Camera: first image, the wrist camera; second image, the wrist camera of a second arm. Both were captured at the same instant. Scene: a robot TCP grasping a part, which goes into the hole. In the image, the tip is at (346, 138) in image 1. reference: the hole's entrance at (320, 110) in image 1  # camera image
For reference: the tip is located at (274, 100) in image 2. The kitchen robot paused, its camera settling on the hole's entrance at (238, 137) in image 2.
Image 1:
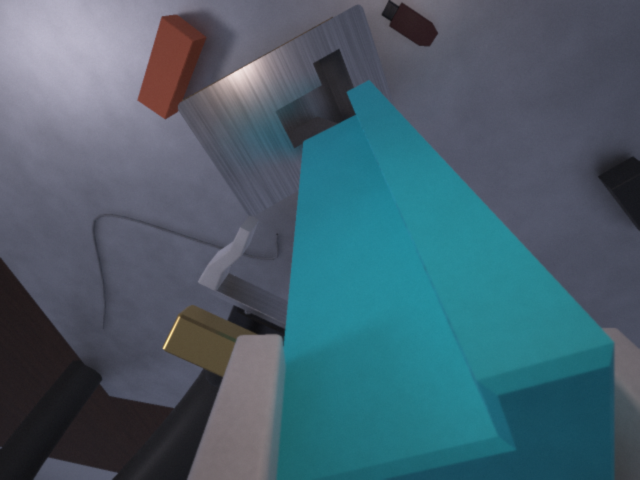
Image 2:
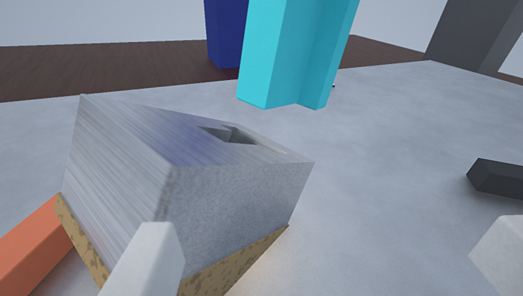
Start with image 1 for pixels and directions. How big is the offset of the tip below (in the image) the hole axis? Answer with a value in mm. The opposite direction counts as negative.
8.5
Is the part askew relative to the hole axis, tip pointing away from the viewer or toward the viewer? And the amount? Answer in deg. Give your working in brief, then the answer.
Tip at (346, 138)
50 mm back along its center line: (357, 178)
If it were straight, that would be at (393, 158)
The difference has a component of 23.9 px toward the viewer
At about 2.42 px/mm, that's 23.9 / 2.42 = 9.9 mm
Its tail end leans asin(9.9 / 50) = 11° that way, so its tip points away from the viewer
So: away, 11°
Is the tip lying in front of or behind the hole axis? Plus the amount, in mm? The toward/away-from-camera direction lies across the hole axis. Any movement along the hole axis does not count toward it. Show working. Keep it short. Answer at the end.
Image 1: tip at (346, 138), hole at (320, 110)
Image 2: tip at (274, 100), hole at (238, 137)
Let g be the gap along the axis, d the offset away from image 1's camera, and s the offset downward in image 1
s ≈ 8.5 mm
In image 1 it looks 15.8 mm out along the axis: 0.28 g + 0.96 d - 0.08 s = 15.8
In image 2 it looks 23.4 mm out along the axis: 0.98 g + 0.02 d - 0.18 s = 23.4
Solving: g = 25.2 mm, d = 9.8 mm
So: behind, 9.8 mm
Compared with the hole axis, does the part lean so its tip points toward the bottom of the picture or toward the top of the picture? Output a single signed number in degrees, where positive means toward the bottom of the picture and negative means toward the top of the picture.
-12
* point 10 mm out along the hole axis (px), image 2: (244, 120)
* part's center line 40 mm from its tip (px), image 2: (293, 10)
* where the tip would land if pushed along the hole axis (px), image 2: (256, 146)
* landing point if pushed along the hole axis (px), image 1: (331, 131)
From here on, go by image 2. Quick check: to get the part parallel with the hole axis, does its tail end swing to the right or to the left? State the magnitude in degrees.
right, 9°
